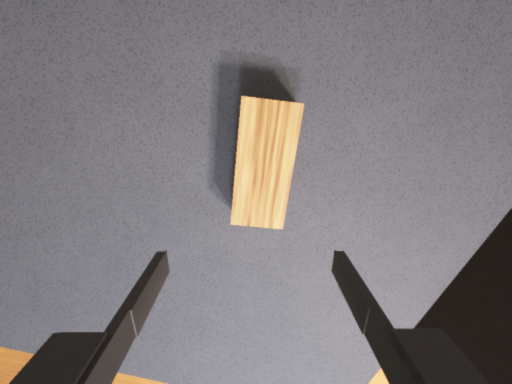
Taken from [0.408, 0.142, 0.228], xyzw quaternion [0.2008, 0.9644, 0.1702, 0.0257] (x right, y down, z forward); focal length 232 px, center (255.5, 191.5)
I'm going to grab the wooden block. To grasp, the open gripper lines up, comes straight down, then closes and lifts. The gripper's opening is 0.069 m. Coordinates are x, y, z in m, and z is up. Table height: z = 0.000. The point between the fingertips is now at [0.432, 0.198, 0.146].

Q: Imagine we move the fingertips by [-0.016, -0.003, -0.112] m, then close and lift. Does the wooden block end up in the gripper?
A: No.
